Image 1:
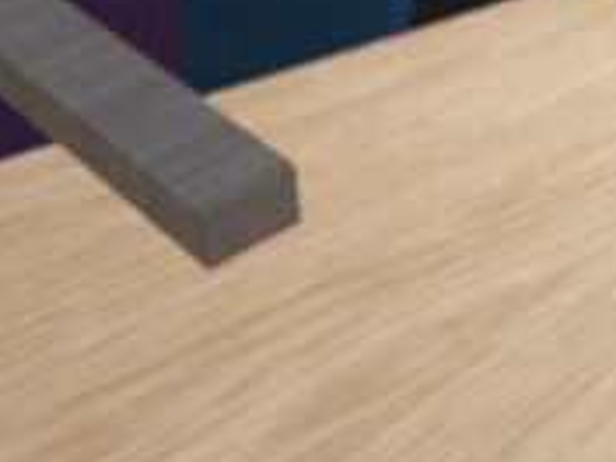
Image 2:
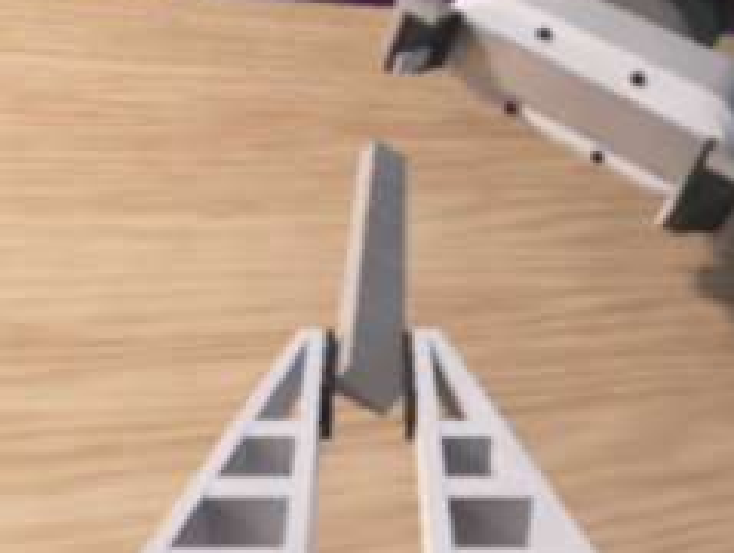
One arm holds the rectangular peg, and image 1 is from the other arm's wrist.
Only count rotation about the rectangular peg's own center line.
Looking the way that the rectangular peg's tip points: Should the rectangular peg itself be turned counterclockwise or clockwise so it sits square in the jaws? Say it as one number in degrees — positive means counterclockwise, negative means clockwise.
31.4

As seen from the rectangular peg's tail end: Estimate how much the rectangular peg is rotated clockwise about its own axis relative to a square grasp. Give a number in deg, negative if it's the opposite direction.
31.4

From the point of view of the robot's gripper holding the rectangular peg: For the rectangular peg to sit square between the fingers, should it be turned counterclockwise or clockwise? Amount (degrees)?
31.4 degrees counterclockwise

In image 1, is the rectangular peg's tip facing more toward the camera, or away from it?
toward

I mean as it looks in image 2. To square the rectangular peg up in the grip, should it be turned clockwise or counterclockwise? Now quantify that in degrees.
31.4 degrees counterclockwise
